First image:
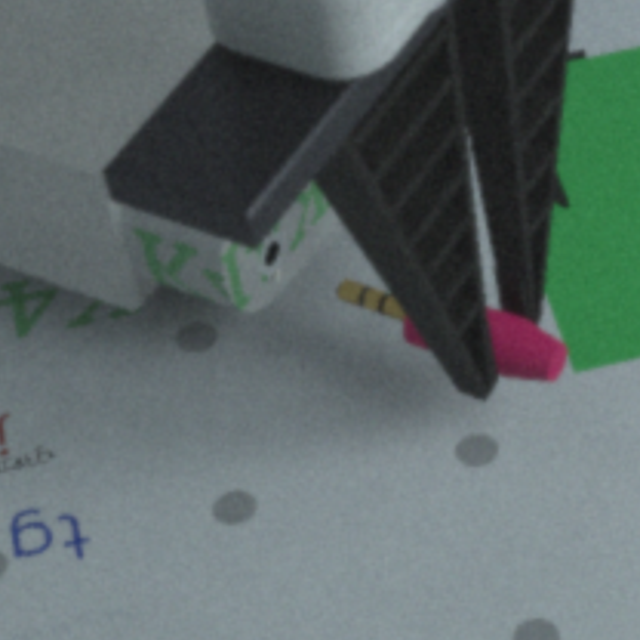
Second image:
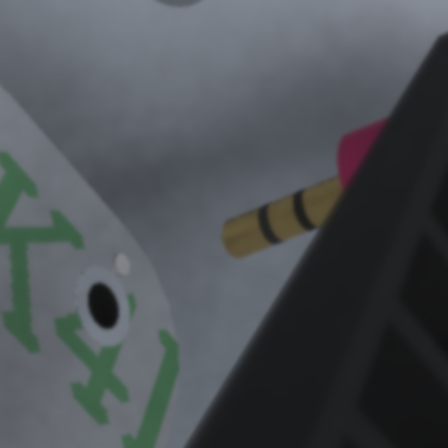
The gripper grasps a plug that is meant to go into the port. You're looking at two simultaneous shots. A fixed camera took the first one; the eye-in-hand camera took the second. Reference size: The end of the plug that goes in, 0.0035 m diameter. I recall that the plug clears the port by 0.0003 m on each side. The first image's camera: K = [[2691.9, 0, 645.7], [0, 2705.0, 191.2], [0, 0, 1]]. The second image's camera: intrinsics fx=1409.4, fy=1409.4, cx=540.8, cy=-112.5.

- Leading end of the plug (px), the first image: (341, 288)
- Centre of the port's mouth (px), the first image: (271, 253)
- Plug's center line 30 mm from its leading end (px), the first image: (509, 346)
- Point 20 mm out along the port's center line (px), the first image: (381, 291)
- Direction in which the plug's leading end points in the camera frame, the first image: [-0.89, -0.28, 0.36]
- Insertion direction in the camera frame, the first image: [-0.89, -0.28, 0.36]
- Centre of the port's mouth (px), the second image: (103, 306)
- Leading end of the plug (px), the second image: (229, 241)
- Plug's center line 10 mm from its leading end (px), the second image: (327, 201)
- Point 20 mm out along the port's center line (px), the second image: (295, 228)
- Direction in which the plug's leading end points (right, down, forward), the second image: [-0.88, 0.40, 0.25]
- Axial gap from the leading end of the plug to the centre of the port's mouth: 12.6 mm
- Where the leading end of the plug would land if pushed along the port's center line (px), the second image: (112, 288)
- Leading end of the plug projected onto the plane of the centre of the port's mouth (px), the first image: (273, 264)

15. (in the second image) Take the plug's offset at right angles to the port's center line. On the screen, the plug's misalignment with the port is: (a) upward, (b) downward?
(a) upward

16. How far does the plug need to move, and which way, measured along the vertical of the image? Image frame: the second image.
1.1 mm toward the bottom

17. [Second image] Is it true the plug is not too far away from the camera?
No

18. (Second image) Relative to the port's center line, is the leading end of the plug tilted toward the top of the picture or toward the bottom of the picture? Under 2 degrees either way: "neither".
neither
